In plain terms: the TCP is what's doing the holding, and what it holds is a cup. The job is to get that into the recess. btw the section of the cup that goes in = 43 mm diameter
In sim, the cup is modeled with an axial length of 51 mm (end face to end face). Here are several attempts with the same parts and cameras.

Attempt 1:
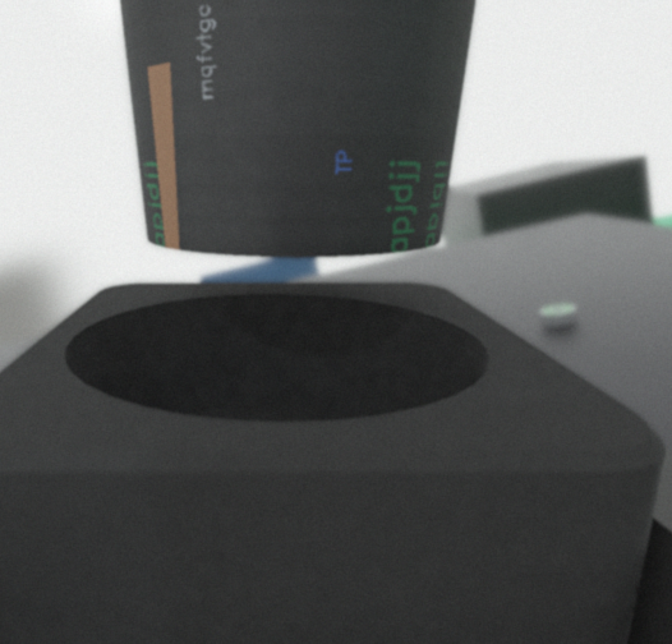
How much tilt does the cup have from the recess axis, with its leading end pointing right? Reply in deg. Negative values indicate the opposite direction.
0
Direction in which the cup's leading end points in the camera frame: [0.00, 0.96, 0.26]

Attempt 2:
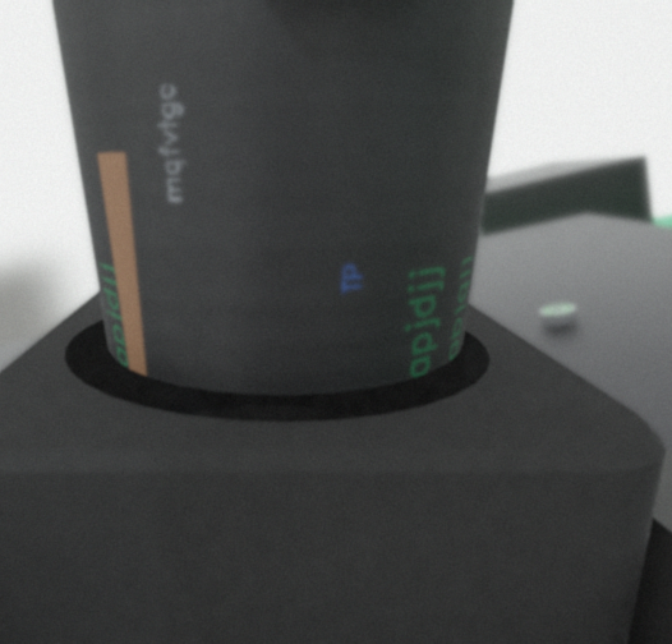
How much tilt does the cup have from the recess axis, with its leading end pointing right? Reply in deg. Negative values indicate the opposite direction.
1
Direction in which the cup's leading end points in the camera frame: [0.02, 0.96, 0.28]

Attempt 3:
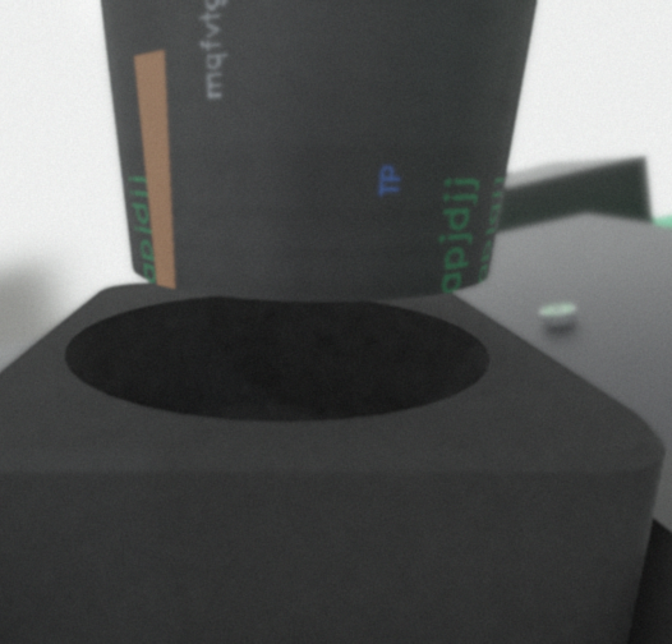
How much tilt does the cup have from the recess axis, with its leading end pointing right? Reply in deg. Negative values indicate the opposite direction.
0
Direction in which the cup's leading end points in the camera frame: [0.00, 0.96, 0.26]

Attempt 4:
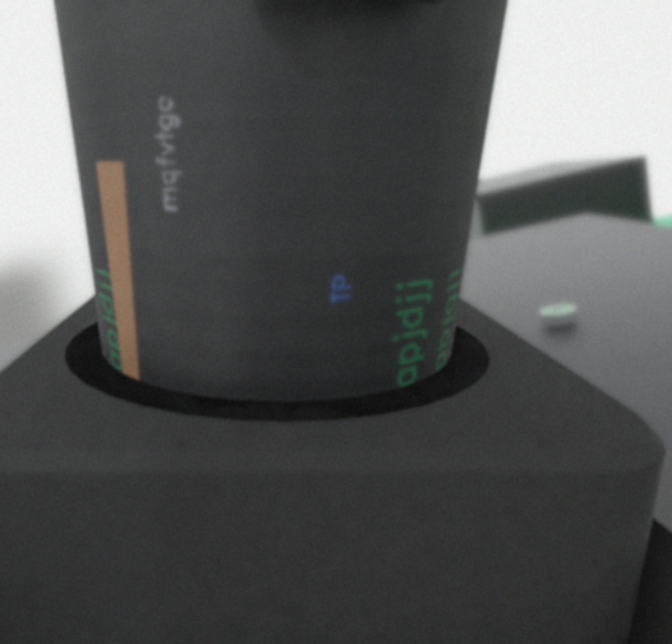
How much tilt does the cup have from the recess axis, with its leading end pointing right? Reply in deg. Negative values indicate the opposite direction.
0
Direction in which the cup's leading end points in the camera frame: [0.00, 0.96, 0.26]

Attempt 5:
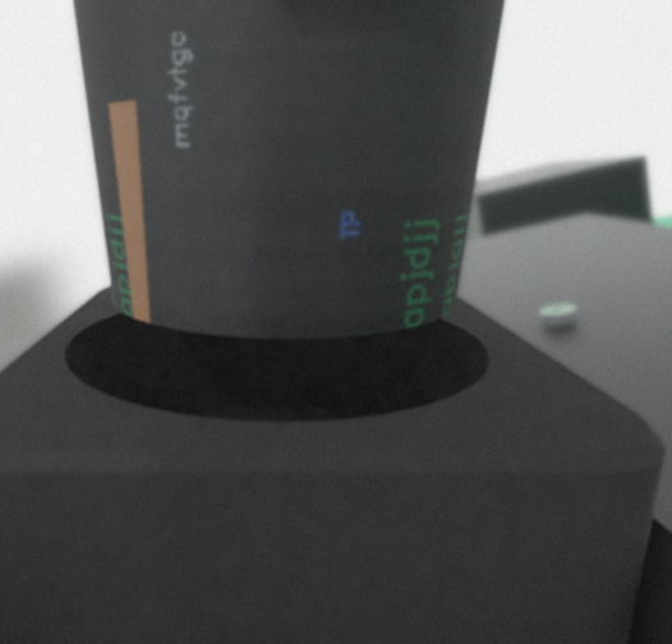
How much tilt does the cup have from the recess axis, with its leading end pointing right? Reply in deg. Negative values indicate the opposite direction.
0
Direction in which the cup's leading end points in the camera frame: [0.00, 0.96, 0.26]

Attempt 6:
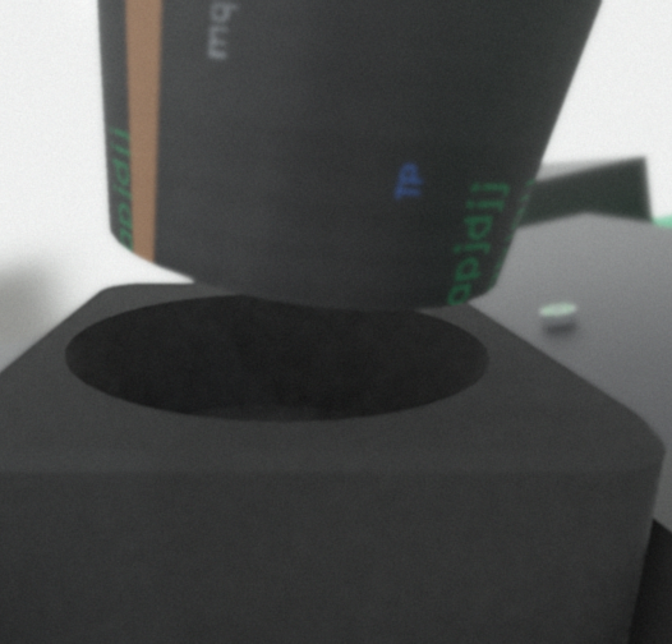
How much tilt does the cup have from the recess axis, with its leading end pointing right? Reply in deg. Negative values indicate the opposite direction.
-7
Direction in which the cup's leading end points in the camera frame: [-0.11, 0.91, 0.41]
